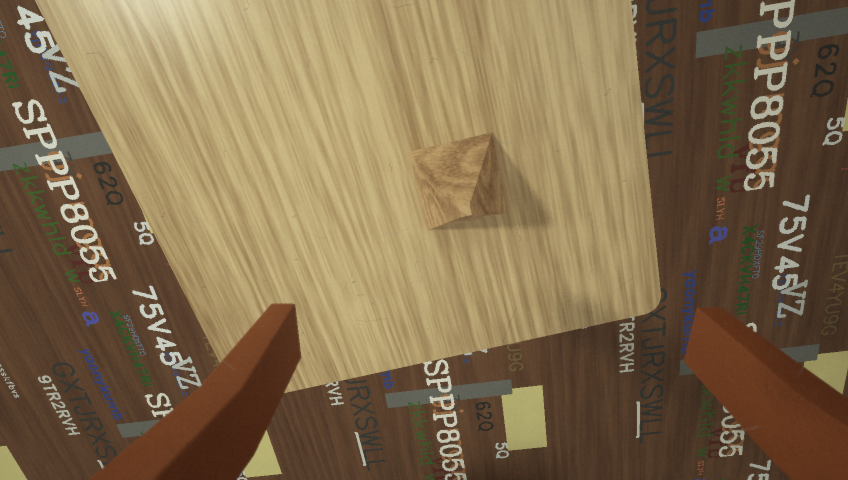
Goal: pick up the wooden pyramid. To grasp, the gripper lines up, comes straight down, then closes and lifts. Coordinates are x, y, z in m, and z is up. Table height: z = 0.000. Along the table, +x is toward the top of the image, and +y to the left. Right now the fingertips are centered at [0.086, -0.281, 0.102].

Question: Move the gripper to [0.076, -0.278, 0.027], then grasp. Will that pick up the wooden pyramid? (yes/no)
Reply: no

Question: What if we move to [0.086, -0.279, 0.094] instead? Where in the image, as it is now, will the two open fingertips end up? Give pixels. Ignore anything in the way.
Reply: [302, 314] and [667, 317]

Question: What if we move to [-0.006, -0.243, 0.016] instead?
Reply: [291, 397] and [474, 400]

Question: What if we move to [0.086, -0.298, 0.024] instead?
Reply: [399, 226] and [627, 227]

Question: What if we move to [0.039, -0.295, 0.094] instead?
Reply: [372, 456] and [690, 461]

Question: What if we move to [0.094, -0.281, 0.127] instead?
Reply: [252, 367] and [779, 374]

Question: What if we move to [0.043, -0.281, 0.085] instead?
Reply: [329, 423] and [628, 428]

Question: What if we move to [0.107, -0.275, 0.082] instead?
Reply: [291, 217] and [642, 219]
